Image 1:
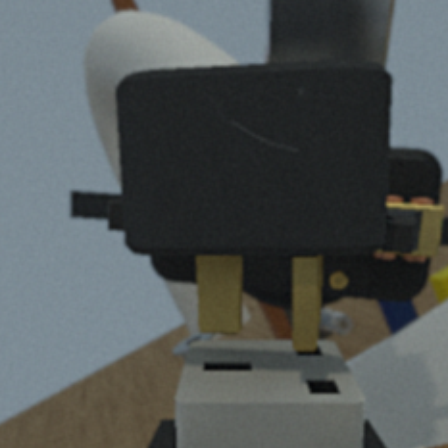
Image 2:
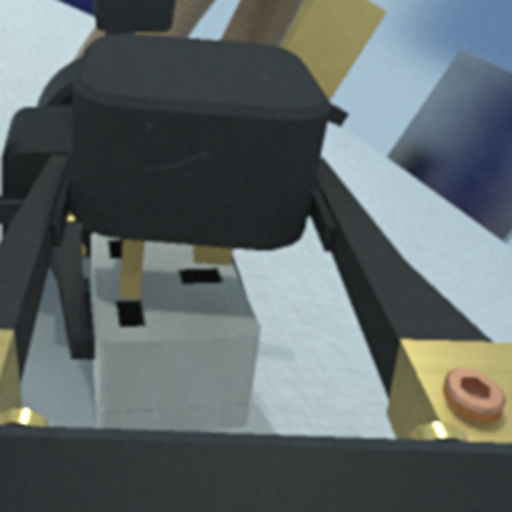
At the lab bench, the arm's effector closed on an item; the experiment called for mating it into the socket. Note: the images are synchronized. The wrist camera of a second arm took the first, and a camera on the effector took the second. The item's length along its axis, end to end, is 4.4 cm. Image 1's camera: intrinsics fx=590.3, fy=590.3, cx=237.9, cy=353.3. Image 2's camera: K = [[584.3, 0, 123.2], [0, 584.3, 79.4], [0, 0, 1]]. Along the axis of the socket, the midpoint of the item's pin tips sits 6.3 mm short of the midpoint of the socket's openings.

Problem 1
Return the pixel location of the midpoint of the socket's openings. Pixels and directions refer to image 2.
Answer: (167, 277)
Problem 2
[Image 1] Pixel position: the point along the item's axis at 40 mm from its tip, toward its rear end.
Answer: (257, 112)
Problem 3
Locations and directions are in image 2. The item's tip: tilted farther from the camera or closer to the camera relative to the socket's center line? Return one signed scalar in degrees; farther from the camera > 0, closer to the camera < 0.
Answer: 3.2
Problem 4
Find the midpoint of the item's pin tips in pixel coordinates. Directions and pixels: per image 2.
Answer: (176, 256)
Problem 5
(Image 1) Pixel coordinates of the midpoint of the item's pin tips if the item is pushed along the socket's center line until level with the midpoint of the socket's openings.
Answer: (258, 364)
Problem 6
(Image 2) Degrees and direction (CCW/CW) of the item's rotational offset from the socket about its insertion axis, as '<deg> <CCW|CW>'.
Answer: 9.2 CW
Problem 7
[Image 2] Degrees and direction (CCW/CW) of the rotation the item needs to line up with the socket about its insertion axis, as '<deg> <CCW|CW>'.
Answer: 9.2 CCW
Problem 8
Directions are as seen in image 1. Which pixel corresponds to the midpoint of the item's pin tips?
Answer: (259, 333)
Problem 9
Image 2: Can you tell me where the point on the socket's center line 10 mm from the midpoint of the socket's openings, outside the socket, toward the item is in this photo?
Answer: (170, 238)
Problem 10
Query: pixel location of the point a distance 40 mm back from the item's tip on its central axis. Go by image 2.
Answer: (195, 86)
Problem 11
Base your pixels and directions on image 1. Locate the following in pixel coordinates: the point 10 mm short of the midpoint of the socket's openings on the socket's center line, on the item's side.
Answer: (266, 316)
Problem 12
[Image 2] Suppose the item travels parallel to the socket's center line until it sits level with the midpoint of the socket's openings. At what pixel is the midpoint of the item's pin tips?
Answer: (174, 281)
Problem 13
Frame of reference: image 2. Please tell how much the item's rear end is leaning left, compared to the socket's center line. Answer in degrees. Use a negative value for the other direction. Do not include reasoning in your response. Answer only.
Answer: -1.6
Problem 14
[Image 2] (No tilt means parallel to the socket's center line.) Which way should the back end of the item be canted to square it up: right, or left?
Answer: It should be canted left.
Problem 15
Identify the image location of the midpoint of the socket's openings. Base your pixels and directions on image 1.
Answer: (266, 366)
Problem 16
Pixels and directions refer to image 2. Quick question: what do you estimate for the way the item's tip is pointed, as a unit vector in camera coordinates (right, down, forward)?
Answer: [-0.06, 0.93, 0.37]
